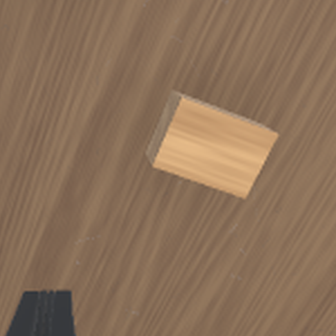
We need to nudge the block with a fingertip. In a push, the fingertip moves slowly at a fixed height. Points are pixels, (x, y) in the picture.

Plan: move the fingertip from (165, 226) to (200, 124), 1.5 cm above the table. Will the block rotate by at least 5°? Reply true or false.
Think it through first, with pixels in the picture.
In the picture, it goes mostly up.
The center of mass is at (208, 144). Projected to the push's height, it's at (211, 147).
The push's line passes left of the center of mass.
Pushing up, left of the center of mass, turns it clockwise.
Answer: true
